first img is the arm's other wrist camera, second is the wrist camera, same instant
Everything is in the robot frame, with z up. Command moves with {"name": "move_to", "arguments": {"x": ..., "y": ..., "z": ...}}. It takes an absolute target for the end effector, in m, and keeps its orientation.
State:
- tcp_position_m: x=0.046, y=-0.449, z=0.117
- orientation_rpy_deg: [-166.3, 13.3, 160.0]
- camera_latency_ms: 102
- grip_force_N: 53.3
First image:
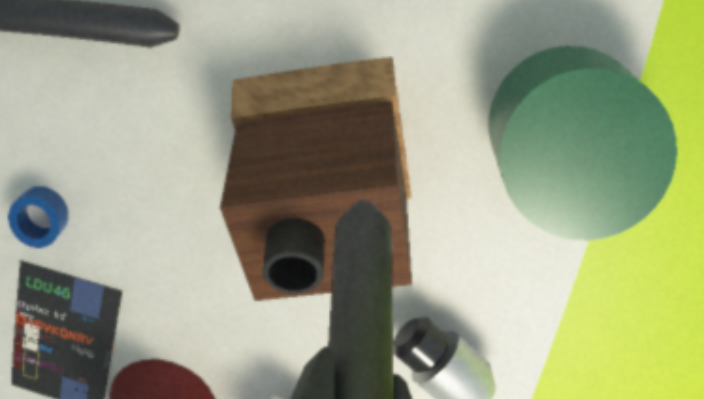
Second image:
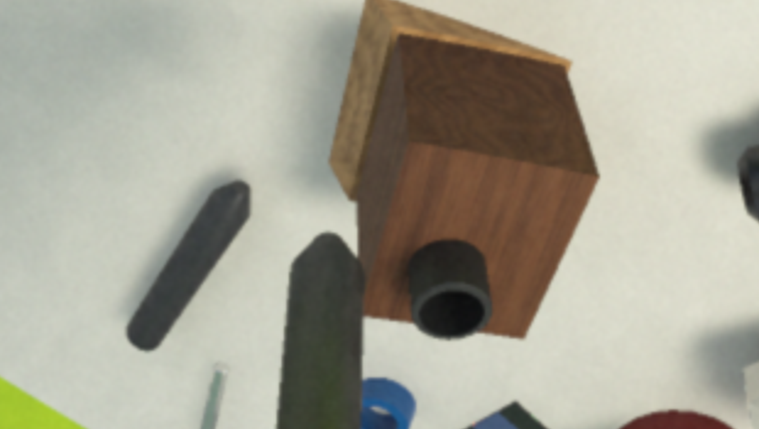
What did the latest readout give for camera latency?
102 ms
